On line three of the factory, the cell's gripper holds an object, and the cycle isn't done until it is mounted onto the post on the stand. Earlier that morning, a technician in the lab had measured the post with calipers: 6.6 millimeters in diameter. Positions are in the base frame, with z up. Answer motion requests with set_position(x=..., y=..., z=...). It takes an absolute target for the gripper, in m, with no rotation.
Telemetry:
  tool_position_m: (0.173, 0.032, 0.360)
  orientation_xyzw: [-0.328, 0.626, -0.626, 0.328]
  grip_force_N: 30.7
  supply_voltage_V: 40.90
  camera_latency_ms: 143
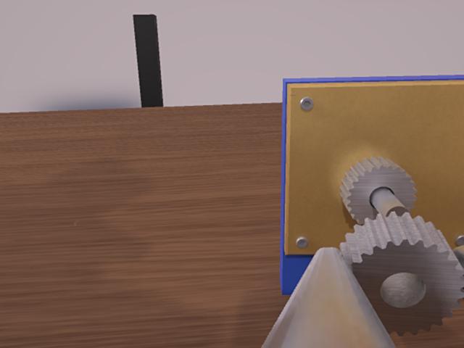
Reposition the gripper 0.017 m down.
set_position(x=0.173, y=0.032, z=0.343)
